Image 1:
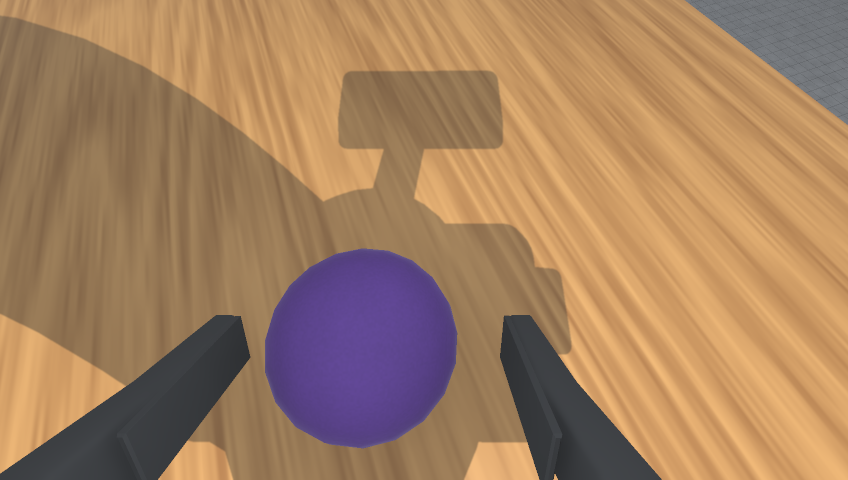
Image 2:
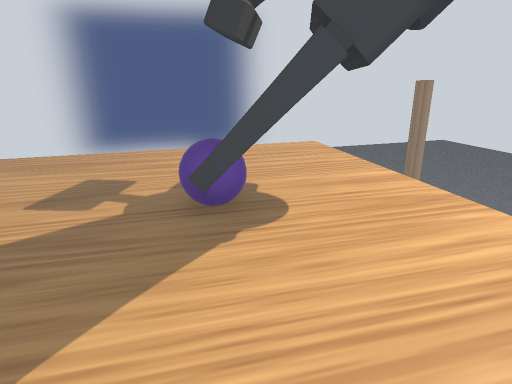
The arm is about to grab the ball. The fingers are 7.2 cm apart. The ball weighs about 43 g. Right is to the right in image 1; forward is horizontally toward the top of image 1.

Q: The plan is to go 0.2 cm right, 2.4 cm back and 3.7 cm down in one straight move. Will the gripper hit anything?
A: Yes.
